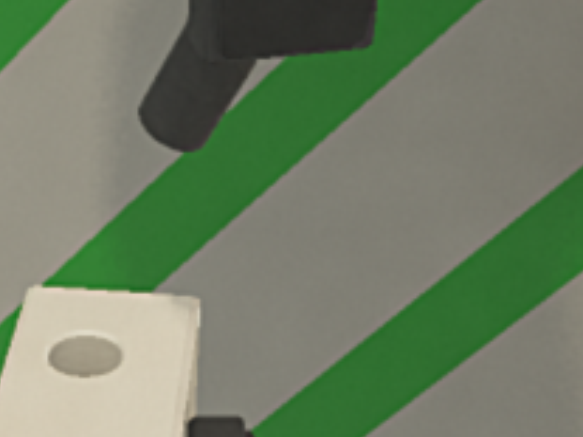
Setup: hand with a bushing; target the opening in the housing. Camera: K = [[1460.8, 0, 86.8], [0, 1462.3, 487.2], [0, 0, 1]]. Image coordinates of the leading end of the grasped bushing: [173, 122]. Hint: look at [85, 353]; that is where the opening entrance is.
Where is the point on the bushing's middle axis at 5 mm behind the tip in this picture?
[193, 89]
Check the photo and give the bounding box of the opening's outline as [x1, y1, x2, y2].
[48, 332, 122, 374]
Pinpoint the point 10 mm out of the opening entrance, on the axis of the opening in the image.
[84, 279]
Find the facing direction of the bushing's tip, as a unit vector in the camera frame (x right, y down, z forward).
[-0.37, 0.50, 0.78]
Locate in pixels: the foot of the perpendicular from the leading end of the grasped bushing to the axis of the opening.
[82, 135]
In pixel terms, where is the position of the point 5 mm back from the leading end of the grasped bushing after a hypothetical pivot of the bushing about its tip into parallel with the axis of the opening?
[174, 78]
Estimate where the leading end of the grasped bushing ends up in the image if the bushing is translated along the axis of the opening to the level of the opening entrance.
[166, 339]
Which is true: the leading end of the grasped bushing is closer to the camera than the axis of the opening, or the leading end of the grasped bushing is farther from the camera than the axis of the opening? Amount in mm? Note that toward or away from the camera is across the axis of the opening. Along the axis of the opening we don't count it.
2.9 mm farther
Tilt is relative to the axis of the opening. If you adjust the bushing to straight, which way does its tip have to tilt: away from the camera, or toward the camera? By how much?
Toward the camera, 17 degrees
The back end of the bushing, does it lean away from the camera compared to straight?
No
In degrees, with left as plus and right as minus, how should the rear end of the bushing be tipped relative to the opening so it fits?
+23°
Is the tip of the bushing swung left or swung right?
It's swung left.
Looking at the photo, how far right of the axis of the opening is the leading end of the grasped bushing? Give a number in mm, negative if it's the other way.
9.5
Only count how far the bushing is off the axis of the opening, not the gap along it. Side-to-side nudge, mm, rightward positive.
-9.5 mm
